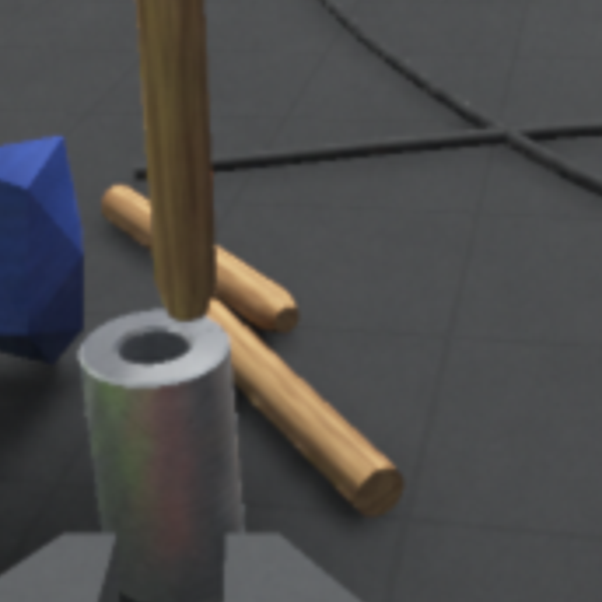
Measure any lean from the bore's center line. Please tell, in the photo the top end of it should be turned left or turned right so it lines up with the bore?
left
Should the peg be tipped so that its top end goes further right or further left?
left
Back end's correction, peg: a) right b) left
b
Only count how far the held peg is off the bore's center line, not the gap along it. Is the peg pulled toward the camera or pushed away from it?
pushed
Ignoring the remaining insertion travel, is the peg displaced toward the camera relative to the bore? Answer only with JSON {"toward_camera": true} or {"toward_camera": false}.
{"toward_camera": false}
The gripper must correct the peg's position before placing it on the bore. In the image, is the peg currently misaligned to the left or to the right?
To the right
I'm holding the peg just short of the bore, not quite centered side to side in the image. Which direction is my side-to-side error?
Rightward.
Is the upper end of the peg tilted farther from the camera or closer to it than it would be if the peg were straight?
closer
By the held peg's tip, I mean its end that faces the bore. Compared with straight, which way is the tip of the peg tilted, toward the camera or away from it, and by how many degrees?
Away from the camera, 2°
